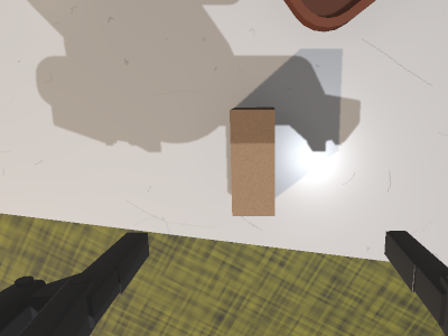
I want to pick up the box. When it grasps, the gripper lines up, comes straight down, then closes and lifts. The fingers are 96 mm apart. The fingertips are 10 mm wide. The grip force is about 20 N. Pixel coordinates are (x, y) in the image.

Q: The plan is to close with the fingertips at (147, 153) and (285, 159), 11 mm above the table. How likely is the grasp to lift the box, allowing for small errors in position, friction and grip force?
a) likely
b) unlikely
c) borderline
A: a
